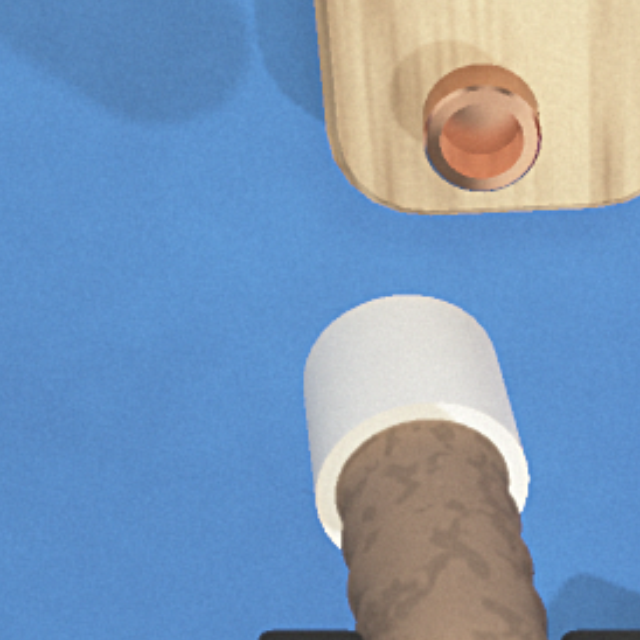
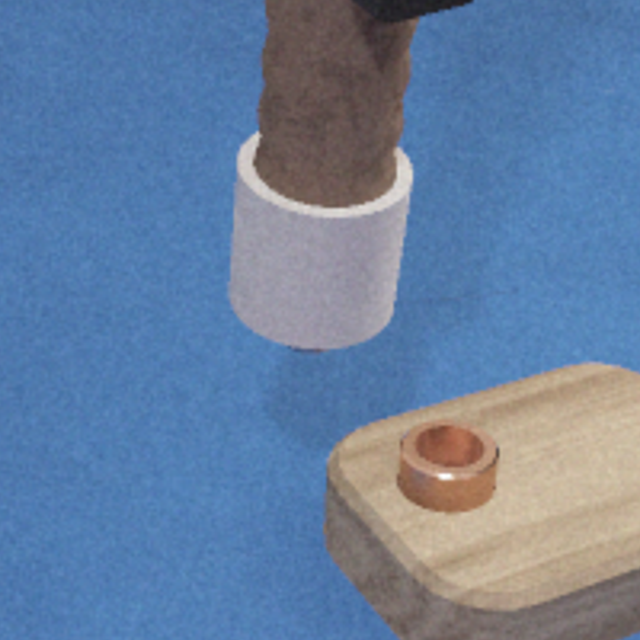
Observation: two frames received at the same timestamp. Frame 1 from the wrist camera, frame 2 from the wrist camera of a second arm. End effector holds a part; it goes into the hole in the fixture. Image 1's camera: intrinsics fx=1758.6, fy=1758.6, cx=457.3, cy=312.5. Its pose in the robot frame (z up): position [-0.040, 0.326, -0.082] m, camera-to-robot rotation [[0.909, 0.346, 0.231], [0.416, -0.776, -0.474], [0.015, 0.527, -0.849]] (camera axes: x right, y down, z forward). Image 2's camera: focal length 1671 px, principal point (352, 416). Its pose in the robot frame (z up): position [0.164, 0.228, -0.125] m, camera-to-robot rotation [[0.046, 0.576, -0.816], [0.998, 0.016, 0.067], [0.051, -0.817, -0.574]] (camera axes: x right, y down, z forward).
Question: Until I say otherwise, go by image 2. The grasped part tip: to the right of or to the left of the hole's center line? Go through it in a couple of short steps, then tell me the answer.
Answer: Tip at (307, 334), hole at (449, 446)
Gap along the axis ≈ 14.9 mm
Pushed straight in, it lands at (303, 436)
Its miss has a component of 146.8 px to the left
Scale that way ≈ 8.06 px/mm
Offset = 146.8 / 8.06 = 18.2 mm
Final answer: Left
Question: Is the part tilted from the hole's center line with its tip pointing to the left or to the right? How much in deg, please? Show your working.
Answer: Tip at (307, 334)
30 mm back along its center line: (330, 116)
If it were straight, that would be at (317, 100)
The difference has a component of 15.3 px to the right
At about 9.26 px/mm, that's 15.3 / 9.26 = 1.7 mm
Its back end leans asin(1.7 / 30) = 3° that way, so its tip points to the left
Final answer: Left, 3°
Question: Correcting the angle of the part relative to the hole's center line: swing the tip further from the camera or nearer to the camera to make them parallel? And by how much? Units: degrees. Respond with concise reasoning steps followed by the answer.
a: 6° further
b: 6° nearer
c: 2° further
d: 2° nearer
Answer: Tip at (307, 334)
30 mm back along its center line: (330, 116)
If it were straight, that would be at (317, 100)
The difference has a component of 12.8 px nearer to the camera
At about 3.95 px/mm, that's 12.8 / 3.95 = 3.2 mm
Its back end leans asin(3.2 / 30) = 6° that way, so its tip points further from the camera
Final answer: b
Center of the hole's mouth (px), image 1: (482, 141)
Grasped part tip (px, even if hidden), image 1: (395, 347)
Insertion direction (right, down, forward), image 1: [-0.02, -0.53, 0.85]
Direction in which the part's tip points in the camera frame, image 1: [-0.14, -0.53, 0.84]
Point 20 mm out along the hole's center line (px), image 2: (464, 308)
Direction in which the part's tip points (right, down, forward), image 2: [-0.10, 0.75, 0.66]
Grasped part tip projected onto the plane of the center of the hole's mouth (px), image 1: (397, 272)
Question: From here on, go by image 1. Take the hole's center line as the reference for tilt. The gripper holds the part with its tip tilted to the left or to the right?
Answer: The tip is tilted to the left.
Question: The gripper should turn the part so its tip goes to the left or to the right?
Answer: So the tip goes to the right.
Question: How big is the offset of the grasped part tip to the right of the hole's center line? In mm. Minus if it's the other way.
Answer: -9.2
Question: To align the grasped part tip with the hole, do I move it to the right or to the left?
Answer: Right
